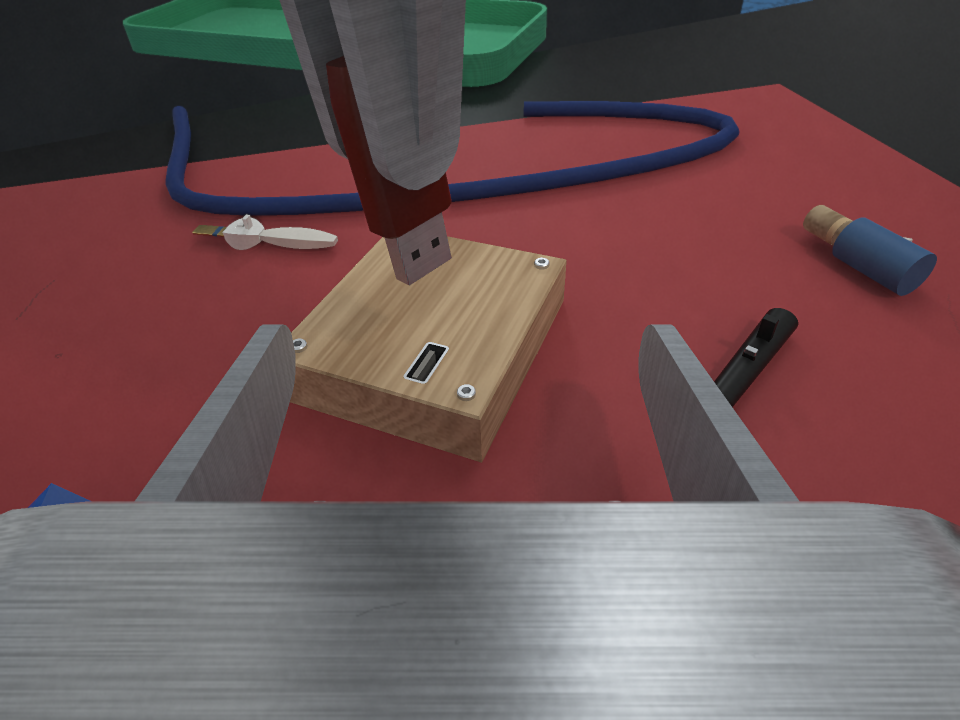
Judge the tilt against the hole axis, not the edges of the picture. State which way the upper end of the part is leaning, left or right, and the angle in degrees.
Left, 7 degrees
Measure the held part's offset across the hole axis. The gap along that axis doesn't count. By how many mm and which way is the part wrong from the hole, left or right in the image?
2 mm right
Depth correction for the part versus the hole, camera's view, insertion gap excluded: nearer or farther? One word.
nearer
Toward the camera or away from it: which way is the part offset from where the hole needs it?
Away
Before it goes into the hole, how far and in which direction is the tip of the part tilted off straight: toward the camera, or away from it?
3° toward the camera
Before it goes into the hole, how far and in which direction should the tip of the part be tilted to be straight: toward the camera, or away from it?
3° away from the camera
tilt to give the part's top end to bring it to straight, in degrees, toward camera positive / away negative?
+3°
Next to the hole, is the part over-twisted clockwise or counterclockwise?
clockwise
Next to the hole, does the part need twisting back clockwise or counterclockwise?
counterclockwise
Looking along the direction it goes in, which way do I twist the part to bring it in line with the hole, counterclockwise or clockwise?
Twist it 23° counterclockwise.
